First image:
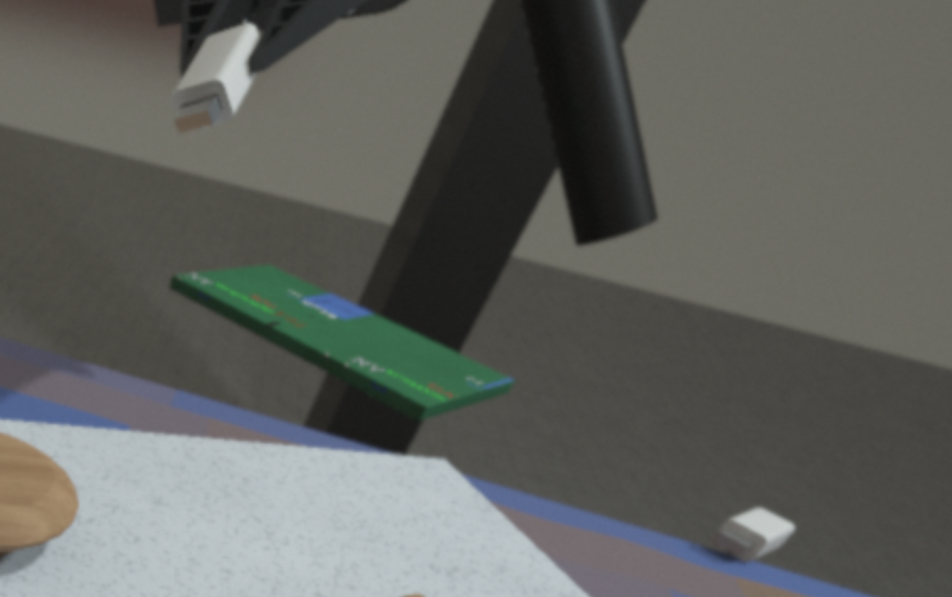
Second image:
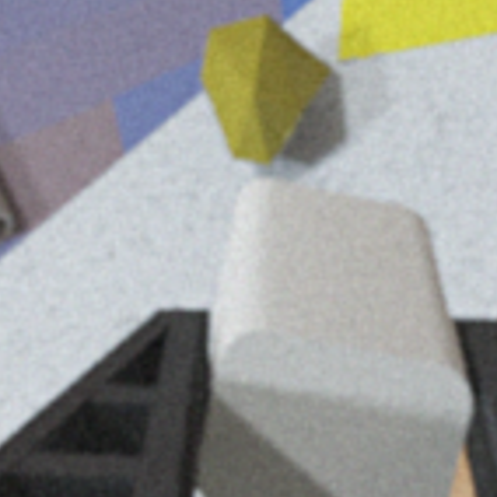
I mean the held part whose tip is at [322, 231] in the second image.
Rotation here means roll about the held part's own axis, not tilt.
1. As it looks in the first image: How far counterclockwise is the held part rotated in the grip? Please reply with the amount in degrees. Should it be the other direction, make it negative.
10
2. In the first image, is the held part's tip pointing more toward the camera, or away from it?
Toward
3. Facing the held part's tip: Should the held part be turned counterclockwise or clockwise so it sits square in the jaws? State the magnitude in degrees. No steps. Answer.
Clockwise, 10 degrees
